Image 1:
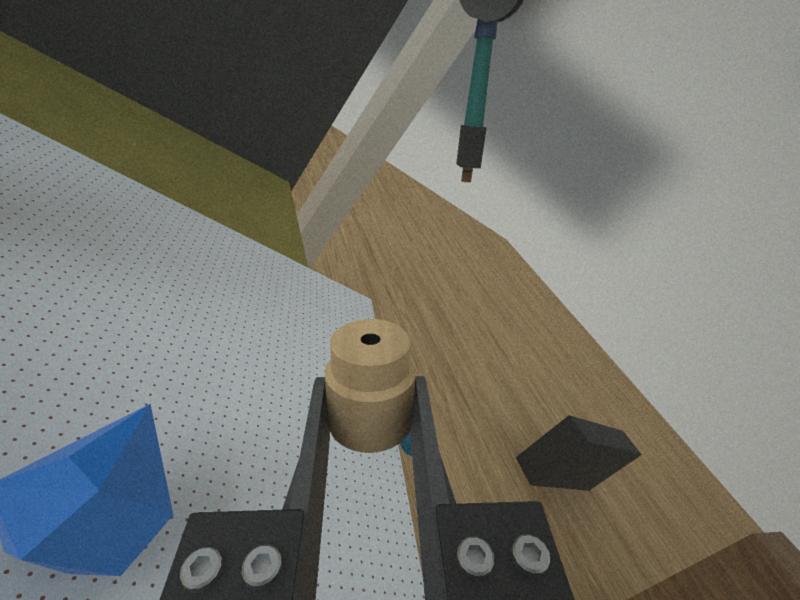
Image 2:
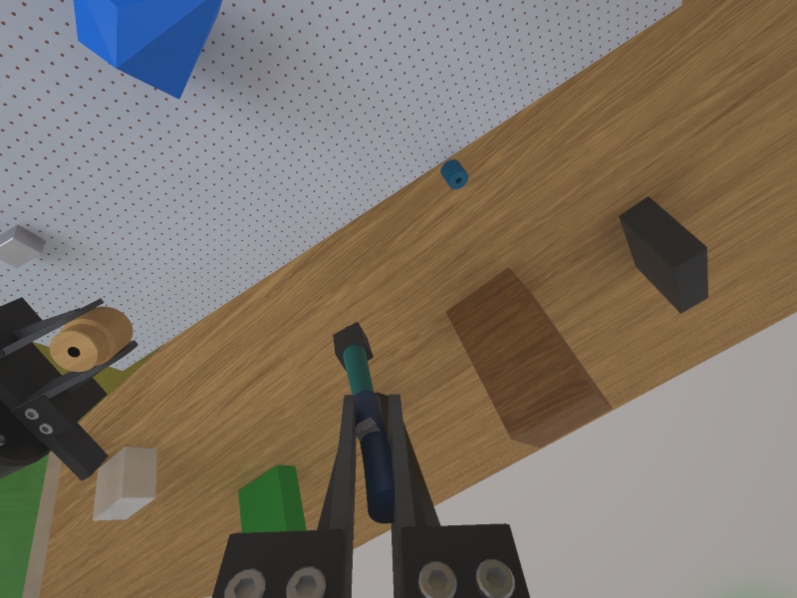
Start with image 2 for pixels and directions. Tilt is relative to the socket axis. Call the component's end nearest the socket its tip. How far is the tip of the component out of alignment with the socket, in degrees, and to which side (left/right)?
5 degrees, left

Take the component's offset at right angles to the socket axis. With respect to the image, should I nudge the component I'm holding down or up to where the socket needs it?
down

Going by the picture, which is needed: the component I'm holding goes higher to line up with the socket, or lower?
lower

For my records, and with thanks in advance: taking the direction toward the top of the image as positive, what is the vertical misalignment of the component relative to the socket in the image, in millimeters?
+7.9 mm

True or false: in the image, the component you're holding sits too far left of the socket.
False

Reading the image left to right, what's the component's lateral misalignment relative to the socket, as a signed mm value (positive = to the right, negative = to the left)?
+100.4 mm

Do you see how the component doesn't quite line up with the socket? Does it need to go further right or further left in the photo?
It needs to go further left.
